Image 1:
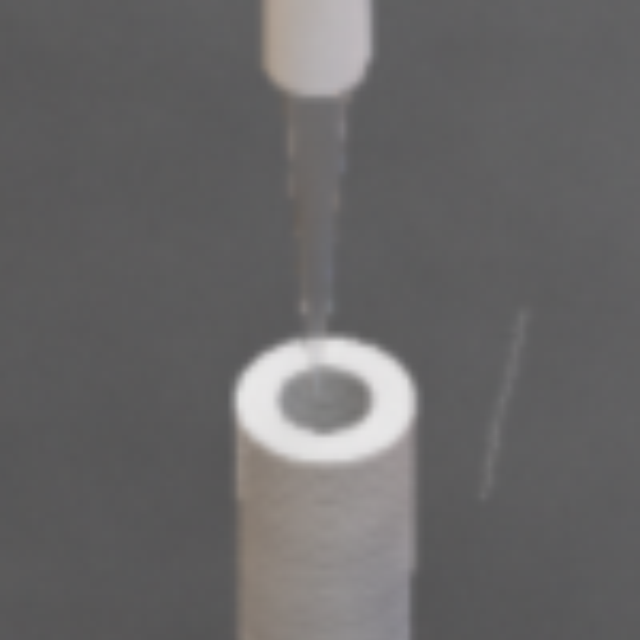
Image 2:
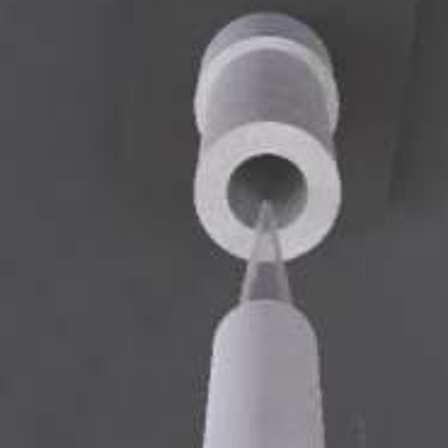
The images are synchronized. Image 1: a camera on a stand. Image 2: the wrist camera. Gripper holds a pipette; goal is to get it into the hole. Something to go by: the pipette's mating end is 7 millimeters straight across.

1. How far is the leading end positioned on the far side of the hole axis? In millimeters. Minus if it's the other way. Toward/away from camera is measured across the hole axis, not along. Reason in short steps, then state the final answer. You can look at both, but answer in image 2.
Image 2: leading end at (267, 205), hole at (267, 193)
Image 1: leading end at (314, 387), hole at (325, 399)
Let g be the gap along the axis, d the offset away from image 2's camera, and s the offset to the right in image 2
s ≈ -0.1 mm
In image 2 it looks 1.6 mm out along the axis: 0.3 g + 0.95 d = 1.6
In image 1 it looks 1.3 mm out along the axis: 0.72 g + 0.31 d - 0.62 s = 1.3
Solving: g = 1.2 mm, d = 1.3 mm
Final answer: 1.3
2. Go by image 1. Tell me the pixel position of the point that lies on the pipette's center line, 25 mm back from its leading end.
(315, 215)
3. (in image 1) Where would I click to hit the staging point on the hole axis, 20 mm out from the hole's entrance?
(326, 263)
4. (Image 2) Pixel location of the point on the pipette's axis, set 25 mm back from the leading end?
(266, 273)
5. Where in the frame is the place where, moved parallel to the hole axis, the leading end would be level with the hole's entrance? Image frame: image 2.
(266, 202)
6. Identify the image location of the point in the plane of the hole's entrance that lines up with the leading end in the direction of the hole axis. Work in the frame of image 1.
(314, 395)
